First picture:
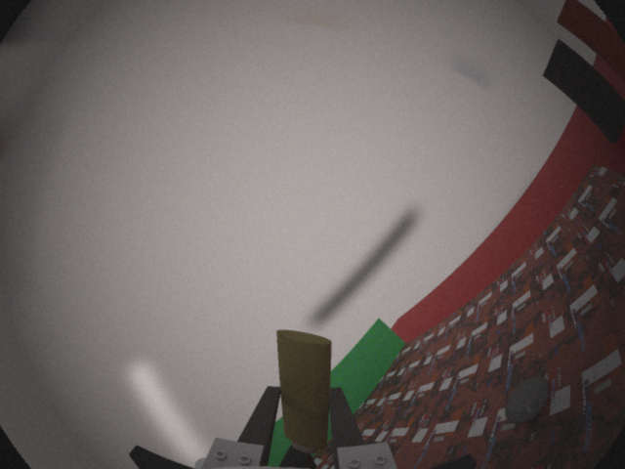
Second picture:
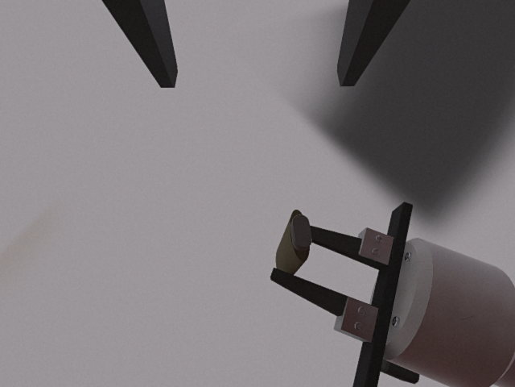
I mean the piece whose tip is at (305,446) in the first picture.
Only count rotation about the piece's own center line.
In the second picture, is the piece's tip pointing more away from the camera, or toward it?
toward

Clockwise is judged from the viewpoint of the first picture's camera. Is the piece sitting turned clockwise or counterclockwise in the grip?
clockwise

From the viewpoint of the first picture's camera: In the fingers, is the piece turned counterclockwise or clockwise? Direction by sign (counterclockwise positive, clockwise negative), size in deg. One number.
-26

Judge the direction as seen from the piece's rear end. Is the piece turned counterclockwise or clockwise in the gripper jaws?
clockwise
